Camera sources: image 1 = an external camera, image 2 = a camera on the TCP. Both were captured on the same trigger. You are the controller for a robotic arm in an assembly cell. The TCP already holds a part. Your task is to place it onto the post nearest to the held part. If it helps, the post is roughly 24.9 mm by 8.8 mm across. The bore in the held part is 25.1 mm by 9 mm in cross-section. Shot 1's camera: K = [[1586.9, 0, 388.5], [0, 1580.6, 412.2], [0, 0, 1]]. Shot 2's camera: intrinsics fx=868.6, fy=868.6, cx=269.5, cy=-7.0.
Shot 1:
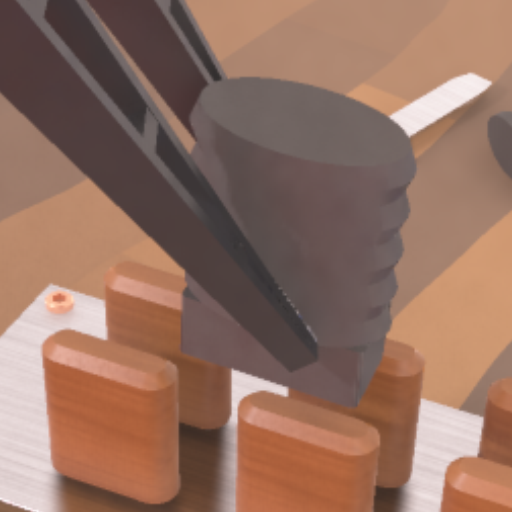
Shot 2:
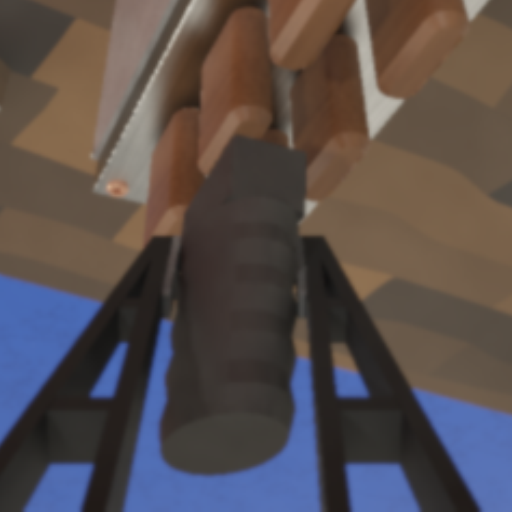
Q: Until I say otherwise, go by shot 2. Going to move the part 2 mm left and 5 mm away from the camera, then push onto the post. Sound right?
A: Not yet. Tilt the part's back end 4° right and 2° towards the camera, pivoting on its leading end. Roll it 2° clockwise, as seen from its back end. Then make that move, and push it straight on.
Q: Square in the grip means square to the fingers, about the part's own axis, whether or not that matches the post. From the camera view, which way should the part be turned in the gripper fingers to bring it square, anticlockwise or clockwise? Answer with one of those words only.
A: anticlockwise
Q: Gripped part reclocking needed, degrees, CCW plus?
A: +21°
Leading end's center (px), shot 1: [282, 354]
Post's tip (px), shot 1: [308, 414]
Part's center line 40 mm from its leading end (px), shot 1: [301, 153]
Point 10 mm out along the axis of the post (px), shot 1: [311, 368]
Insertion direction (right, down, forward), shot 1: [-0.08, 0.74, 0.66]
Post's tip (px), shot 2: [233, 151]
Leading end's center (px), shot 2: [242, 184]
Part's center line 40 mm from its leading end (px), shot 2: [226, 407]
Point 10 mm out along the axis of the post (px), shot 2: [233, 193]
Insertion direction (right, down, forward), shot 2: [-0.02, -0.69, 0.73]
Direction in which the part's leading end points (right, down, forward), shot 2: [0.04, -0.71, 0.70]
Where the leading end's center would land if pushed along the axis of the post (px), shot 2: [242, 136]
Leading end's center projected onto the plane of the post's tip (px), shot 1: [279, 406]
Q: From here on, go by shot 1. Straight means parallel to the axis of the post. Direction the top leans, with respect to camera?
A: Toward the camera.
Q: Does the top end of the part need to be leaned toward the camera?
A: No
